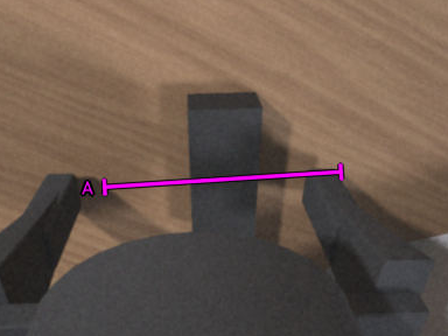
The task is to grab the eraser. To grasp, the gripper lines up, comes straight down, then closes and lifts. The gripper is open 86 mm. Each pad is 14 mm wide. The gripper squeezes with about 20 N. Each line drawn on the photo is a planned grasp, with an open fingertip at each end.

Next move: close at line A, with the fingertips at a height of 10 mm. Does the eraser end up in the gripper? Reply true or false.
true
